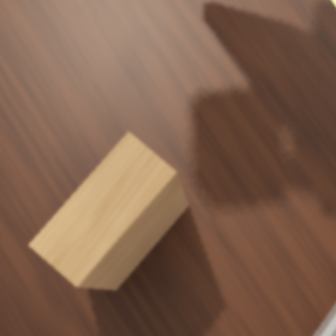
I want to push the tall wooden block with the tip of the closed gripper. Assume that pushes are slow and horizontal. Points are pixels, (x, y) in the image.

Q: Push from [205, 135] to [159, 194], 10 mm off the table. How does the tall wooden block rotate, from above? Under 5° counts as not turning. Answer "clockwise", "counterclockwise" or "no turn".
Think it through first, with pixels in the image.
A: In the image, it goes mostly down.
The center of mass is at [121, 222]. Projected to the push's height, it's at [132, 230].
The push's line passes through the center of mass.
Pushing down, through the center of mass, slides it with almost no turn.
Answer: no turn
